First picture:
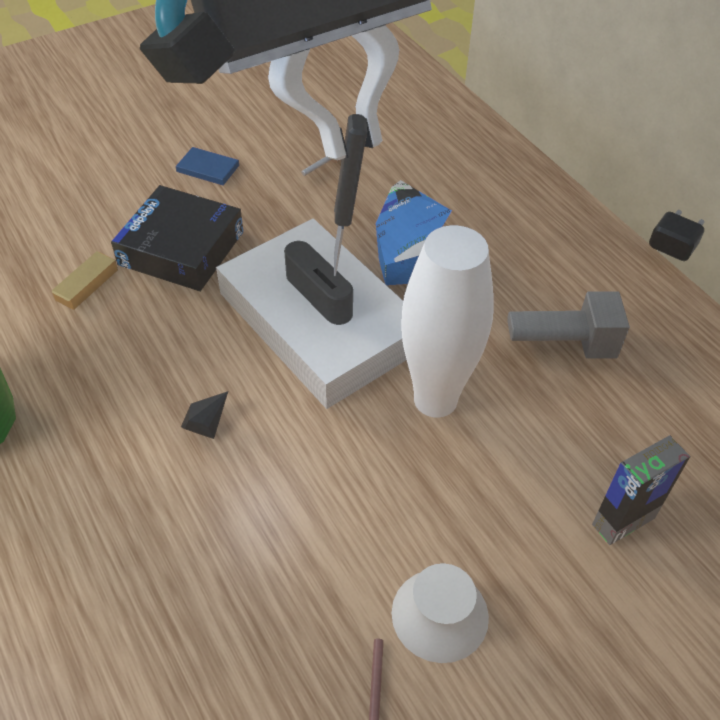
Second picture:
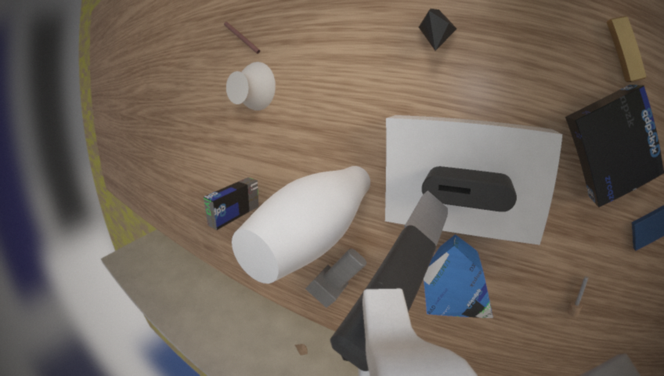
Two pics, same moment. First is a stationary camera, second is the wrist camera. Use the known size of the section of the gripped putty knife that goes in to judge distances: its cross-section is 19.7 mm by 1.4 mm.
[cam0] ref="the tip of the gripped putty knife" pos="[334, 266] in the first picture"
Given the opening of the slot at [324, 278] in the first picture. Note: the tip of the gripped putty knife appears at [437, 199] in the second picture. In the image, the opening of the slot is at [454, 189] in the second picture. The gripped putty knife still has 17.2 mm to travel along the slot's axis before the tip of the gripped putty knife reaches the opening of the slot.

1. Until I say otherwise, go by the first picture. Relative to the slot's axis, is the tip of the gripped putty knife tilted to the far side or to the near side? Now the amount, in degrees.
near side, 1°

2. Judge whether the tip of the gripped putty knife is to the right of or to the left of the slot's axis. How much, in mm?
right, 6.8 mm

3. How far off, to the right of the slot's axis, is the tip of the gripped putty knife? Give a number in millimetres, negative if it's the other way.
6.8

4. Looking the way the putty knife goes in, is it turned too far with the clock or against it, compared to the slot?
With it

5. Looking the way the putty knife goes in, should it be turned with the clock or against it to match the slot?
Against it

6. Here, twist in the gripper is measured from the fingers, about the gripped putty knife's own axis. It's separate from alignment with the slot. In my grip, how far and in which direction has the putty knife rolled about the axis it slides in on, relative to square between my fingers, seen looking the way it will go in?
31° clockwise

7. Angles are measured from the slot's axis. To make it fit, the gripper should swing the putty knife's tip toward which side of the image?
Right

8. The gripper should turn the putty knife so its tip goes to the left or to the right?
So the tip goes to the right.

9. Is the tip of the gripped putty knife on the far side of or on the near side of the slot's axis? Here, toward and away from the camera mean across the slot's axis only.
near side

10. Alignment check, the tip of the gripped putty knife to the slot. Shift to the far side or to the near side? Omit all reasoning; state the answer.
far side
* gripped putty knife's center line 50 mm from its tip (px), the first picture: [344, 208]
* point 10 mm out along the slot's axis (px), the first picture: [324, 268]
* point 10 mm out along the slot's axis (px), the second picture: [453, 194]
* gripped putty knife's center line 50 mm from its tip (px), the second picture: [414, 248]
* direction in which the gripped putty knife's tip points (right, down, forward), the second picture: [0.52, -0.42, 0.75]
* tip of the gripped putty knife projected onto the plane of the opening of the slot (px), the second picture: [441, 190]
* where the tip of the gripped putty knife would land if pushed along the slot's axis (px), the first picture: [334, 284]
